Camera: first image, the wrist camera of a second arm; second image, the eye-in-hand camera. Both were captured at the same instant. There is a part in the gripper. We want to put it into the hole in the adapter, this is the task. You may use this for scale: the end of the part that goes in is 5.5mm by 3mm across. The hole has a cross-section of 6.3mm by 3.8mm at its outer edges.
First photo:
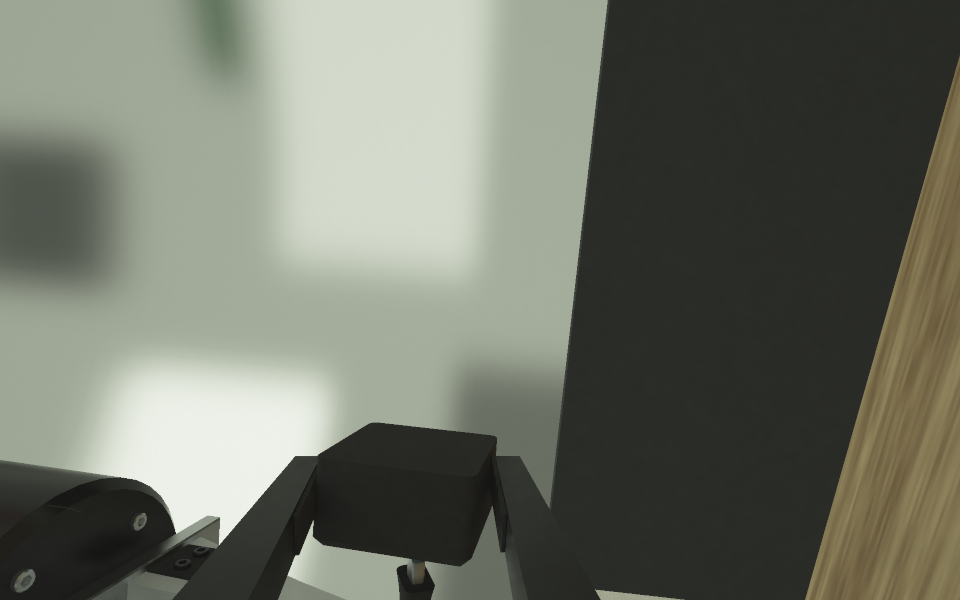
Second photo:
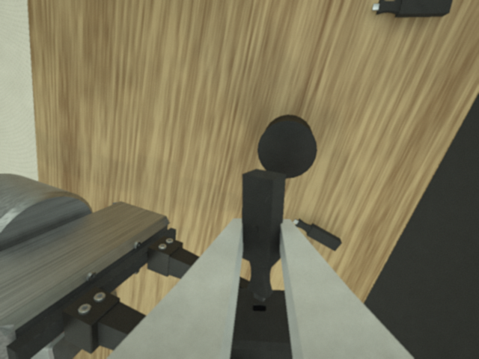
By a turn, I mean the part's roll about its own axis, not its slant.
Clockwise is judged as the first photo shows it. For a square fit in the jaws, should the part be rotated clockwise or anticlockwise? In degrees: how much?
clockwise, 32°

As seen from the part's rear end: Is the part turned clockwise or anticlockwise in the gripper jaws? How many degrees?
clockwise, 32°
